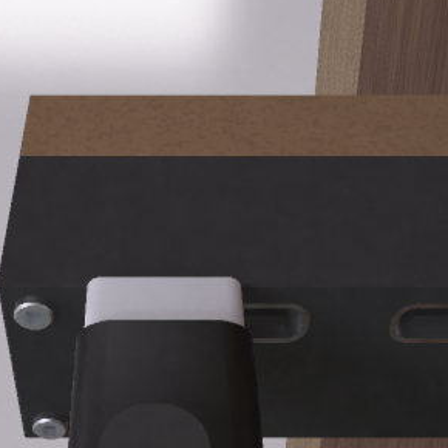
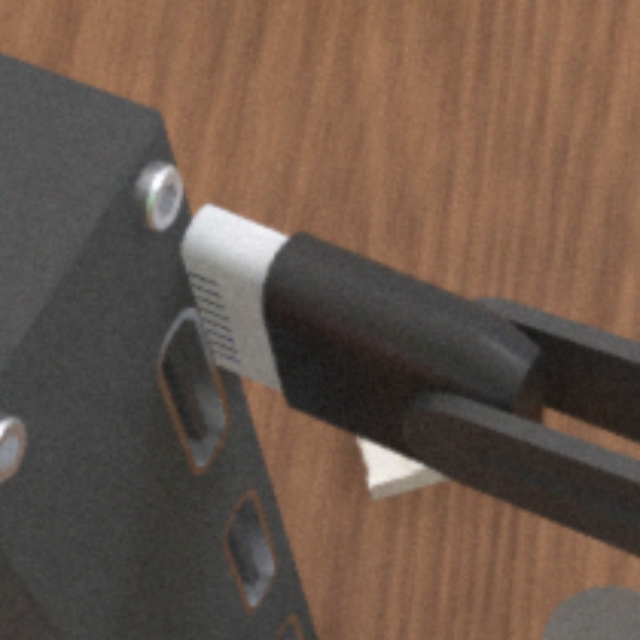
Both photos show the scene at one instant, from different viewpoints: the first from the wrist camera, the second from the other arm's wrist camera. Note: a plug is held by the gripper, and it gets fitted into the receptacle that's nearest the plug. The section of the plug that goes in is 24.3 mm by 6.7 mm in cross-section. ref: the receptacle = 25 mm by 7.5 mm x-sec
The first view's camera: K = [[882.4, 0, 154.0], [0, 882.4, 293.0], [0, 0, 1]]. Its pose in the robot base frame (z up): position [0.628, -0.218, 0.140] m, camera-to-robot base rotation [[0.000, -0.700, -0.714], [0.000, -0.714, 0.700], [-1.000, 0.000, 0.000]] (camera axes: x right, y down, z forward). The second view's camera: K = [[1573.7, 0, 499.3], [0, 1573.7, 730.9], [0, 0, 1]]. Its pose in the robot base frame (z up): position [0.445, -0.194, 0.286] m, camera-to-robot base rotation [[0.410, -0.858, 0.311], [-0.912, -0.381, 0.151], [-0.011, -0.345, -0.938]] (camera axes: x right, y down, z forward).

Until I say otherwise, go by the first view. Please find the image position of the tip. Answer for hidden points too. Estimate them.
(164, 290)
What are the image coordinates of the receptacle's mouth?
(226, 323)
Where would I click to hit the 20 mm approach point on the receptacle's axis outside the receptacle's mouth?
(234, 422)
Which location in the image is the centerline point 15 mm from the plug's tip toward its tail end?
(164, 365)
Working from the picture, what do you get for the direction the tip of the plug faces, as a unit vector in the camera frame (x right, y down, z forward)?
[0.00, -0.74, 0.67]
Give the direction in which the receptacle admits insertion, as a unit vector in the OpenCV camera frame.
[0.00, -0.71, 0.70]
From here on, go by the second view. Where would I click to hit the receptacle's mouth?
(195, 395)
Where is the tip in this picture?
(213, 288)
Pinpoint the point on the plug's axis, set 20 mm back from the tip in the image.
(371, 355)
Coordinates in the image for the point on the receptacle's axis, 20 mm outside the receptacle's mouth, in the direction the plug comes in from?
(349, 456)
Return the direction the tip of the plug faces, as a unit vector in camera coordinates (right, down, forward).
[-0.90, -0.41, 0.16]
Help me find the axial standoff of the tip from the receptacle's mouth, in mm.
0.3 mm
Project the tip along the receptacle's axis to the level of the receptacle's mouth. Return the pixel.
(211, 288)
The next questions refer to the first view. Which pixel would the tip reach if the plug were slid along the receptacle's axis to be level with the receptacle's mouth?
(164, 289)
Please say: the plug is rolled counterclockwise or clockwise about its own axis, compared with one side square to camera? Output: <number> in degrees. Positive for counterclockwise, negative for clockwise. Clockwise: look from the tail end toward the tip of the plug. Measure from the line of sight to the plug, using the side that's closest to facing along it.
-1
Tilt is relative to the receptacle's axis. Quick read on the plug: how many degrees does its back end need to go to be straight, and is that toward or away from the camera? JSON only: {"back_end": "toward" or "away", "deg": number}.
{"back_end": "toward", "deg": 2}
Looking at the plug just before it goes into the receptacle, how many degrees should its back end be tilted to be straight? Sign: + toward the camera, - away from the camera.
+2°
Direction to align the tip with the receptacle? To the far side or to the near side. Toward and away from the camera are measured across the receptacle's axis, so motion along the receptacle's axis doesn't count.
far side
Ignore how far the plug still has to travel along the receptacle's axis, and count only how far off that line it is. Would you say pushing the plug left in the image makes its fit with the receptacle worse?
Yes
